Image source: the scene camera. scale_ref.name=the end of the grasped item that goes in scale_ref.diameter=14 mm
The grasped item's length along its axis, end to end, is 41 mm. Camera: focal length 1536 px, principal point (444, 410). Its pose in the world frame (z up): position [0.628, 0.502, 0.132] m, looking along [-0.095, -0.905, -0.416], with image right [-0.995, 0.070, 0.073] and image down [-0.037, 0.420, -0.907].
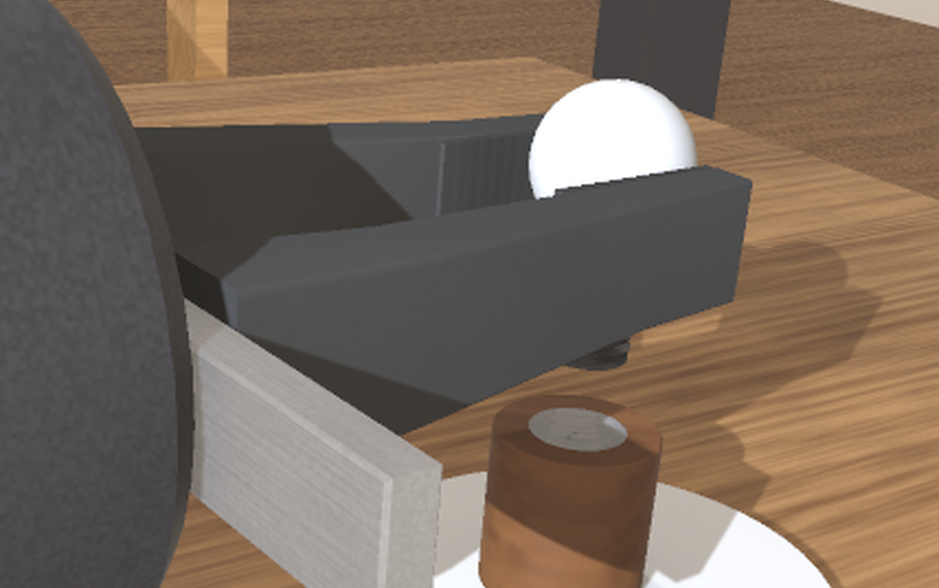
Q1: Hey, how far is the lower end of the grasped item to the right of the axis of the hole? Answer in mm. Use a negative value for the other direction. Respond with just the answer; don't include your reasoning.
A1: -0.6
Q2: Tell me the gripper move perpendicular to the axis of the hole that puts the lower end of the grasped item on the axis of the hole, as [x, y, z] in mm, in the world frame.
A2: [-0.5, 0.6, 0.0]
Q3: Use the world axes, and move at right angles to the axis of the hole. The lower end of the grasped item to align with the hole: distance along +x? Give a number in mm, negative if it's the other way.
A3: -0.5
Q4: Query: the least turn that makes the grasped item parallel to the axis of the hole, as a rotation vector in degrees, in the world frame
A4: [-1, 2, 0]
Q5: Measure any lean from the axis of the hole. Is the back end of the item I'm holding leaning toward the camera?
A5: No.
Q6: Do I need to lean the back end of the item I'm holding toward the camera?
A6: Yes.
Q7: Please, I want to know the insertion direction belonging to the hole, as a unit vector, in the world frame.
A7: [0.00, 0.00, -1.00]
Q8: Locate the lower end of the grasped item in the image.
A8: (582, 354)
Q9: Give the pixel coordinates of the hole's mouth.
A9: (577, 428)
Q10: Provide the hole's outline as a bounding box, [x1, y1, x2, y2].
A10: [528, 408, 626, 450]
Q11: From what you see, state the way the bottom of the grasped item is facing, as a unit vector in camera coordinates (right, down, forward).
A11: [-0.11, 0.91, 0.39]
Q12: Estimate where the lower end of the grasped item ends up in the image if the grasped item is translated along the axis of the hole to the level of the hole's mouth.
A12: (574, 427)
